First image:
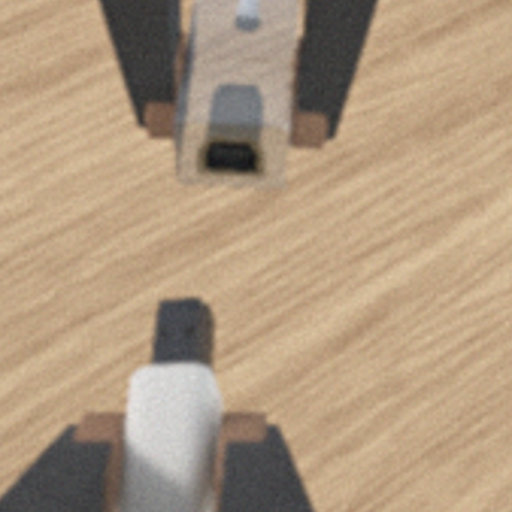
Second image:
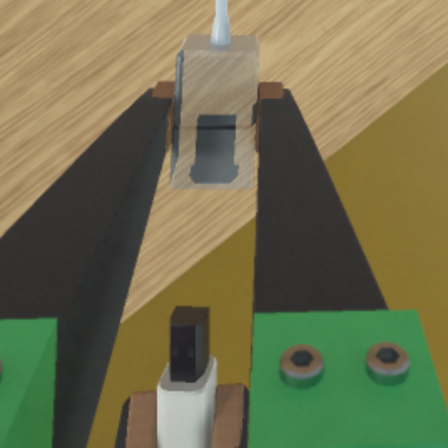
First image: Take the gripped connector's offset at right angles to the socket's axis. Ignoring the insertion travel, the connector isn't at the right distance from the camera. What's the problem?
It's too close to the camera.
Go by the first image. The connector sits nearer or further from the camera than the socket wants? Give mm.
Nearer, 2 mm.
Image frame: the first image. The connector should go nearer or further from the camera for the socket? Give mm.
Further, 2 mm.
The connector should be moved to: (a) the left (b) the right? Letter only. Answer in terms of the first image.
b
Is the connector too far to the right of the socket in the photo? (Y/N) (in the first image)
N
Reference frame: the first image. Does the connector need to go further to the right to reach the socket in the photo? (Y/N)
Y
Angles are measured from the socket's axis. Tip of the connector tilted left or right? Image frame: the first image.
Left
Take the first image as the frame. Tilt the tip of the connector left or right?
Right
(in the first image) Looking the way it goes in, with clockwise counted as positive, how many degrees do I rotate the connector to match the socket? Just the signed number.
+10
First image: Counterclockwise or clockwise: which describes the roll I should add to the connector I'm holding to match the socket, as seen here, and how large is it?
Clockwise, 10°.
